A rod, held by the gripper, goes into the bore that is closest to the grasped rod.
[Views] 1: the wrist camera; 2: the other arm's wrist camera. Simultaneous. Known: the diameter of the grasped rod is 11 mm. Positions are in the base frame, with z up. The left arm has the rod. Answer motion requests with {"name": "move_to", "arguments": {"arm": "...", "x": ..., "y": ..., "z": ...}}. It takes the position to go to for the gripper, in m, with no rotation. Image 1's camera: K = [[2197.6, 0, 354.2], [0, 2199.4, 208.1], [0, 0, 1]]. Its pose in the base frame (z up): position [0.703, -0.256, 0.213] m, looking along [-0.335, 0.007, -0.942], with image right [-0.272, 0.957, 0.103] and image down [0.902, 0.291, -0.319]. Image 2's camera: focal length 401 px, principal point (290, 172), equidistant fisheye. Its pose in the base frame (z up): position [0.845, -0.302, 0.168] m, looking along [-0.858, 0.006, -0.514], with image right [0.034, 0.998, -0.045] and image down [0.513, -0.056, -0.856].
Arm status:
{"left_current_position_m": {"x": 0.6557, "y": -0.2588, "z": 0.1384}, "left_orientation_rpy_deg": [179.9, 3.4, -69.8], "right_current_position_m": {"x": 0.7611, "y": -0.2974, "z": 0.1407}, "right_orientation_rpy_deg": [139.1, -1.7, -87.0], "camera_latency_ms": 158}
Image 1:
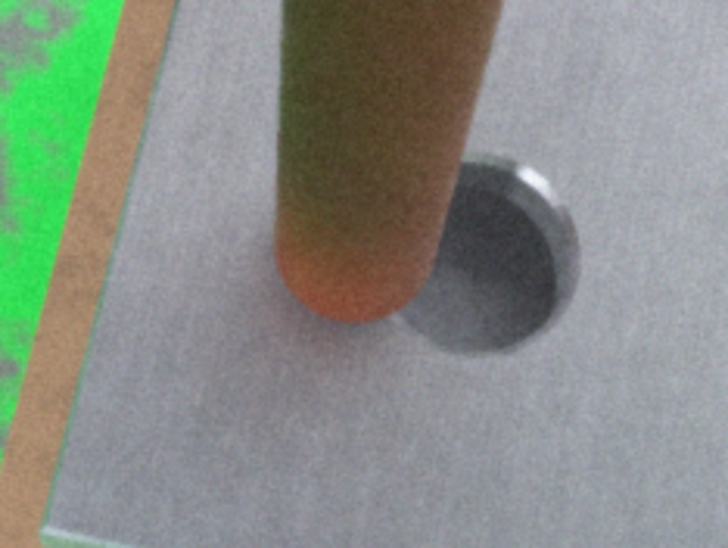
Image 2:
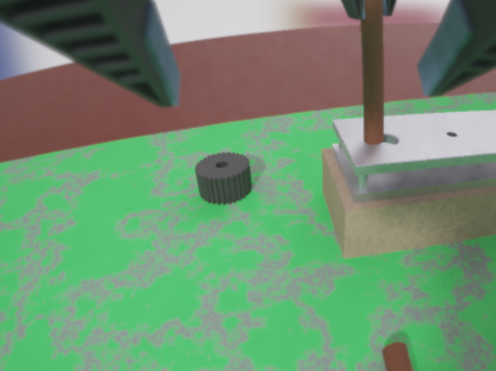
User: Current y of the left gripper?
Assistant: -0.2588

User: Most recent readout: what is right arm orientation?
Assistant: [139.1, -1.7, -87.0]

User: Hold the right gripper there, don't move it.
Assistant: {"name": "move_to", "arguments": {"arm": "right", "x": 0.7611, "y": -0.2974, "z": 0.1407}}
